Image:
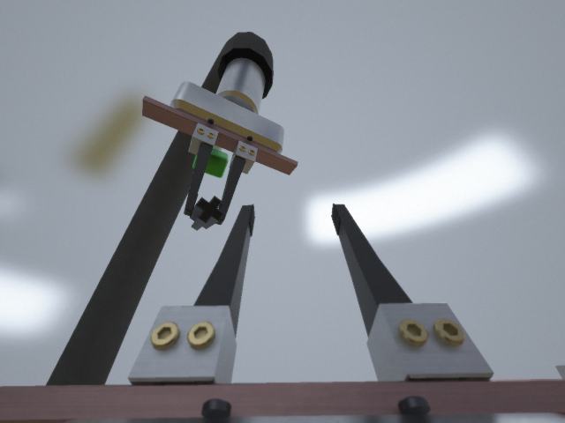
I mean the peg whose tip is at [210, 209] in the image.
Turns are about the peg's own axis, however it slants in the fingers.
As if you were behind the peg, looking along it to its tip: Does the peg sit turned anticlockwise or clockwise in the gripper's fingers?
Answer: Anticlockwise
